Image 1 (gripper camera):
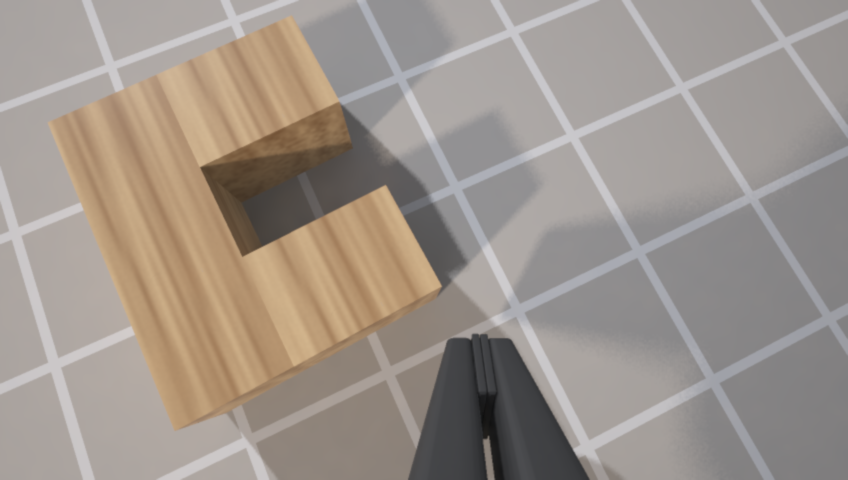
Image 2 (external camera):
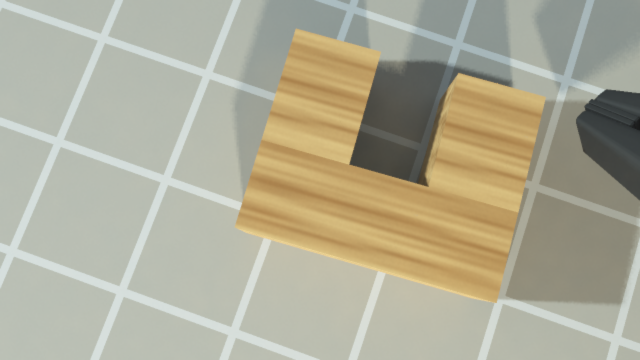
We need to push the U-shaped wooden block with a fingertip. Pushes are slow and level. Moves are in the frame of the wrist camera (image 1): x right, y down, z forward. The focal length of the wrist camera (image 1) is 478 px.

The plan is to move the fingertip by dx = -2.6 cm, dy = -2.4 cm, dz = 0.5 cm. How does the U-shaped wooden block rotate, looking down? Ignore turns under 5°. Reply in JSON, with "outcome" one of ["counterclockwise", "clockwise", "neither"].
{"outcome": "counterclockwise"}

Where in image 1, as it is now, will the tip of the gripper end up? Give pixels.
(360, 246)
